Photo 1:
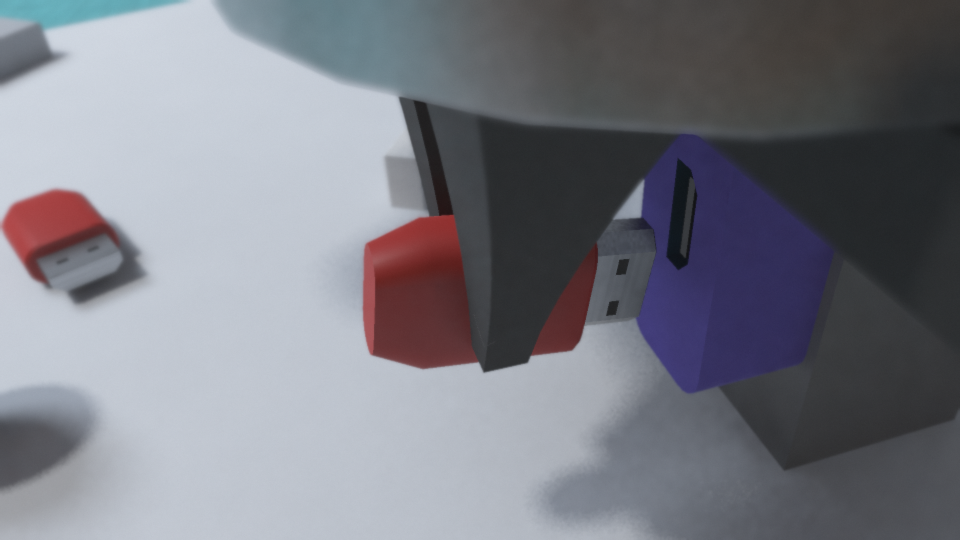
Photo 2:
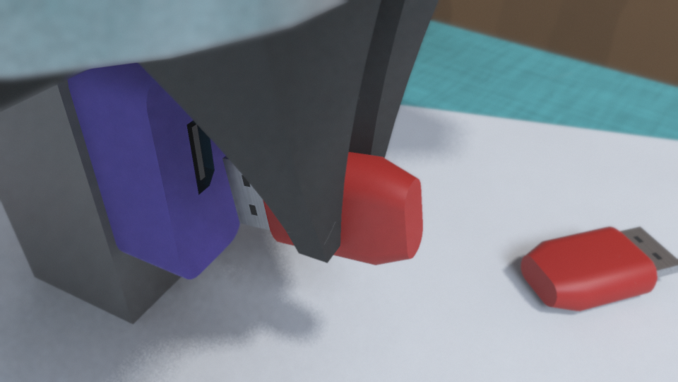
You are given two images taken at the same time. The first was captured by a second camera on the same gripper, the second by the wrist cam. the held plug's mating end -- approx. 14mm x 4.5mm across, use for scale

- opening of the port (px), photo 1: (681, 219)
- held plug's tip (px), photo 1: (640, 274)
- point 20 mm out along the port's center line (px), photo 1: (529, 253)
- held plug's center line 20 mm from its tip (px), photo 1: (488, 288)
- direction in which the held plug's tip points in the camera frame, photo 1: [0.95, -0.08, 0.29]
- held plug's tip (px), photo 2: (237, 185)
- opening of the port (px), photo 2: (202, 154)
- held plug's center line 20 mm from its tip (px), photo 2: (333, 203)
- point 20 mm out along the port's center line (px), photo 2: (299, 185)
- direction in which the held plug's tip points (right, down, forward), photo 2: [-0.88, -0.16, 0.44]
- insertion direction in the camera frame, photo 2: [-0.89, -0.28, 0.35]
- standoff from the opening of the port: 5.9 mm
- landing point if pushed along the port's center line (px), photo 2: (211, 176)
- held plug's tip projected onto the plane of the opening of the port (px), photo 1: (682, 264)
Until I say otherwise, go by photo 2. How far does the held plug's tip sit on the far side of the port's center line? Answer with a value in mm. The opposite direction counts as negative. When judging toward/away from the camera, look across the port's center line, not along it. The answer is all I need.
5.0
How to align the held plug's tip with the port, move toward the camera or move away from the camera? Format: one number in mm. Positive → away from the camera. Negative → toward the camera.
-5.0
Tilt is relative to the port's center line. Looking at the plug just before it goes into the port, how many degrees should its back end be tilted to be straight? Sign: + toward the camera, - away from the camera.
-6°
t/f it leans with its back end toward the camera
true
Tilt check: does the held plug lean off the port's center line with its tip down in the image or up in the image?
down
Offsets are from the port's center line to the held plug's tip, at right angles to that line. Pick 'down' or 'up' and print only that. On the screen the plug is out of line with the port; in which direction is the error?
down
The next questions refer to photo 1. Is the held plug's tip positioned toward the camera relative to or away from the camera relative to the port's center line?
away
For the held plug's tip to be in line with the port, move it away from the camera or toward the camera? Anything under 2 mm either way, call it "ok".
toward
